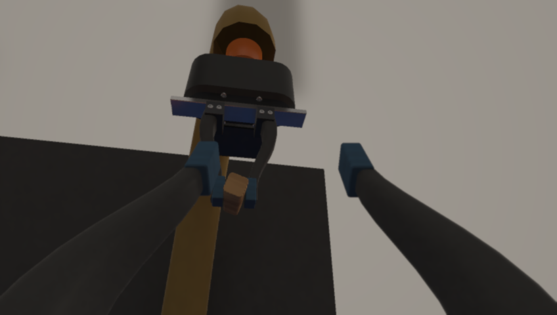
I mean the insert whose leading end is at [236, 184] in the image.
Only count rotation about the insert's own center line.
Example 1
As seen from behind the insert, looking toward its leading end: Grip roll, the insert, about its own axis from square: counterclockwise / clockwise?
Counterclockwise
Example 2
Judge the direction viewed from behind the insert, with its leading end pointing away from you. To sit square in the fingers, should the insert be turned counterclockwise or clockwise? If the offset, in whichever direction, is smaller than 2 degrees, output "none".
Clockwise
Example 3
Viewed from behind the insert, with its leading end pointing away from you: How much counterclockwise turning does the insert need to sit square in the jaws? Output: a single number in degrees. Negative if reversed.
-19
